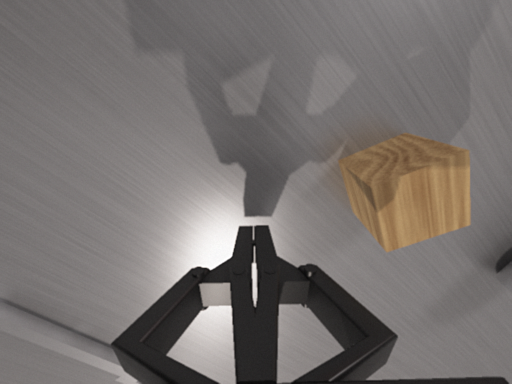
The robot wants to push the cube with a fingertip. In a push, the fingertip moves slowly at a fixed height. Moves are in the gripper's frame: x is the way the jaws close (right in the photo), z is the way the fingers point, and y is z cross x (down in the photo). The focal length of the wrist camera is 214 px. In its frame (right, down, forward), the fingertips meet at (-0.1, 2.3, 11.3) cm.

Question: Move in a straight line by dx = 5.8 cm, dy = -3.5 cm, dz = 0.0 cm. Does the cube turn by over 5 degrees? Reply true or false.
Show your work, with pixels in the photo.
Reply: The push goes from (253, 234) to (378, 169).
In the photo, it goes mostly right.
The center of mass is at (396, 188). Projected to the push's height, it's at (388, 183).
The push's line passes above the center of mass.
Pushing right, above the center of mass, turns it clockwise.
Answer: true

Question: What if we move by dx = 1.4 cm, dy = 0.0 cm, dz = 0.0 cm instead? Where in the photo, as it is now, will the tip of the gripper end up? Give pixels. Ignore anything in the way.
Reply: (279, 234)

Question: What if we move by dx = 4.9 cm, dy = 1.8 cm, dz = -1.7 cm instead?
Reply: (353, 283)

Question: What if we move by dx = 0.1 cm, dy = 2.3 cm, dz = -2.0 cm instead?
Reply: (257, 296)

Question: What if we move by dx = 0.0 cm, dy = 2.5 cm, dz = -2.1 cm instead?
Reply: (255, 301)

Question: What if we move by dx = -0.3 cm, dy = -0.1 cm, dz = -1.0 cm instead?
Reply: (248, 247)
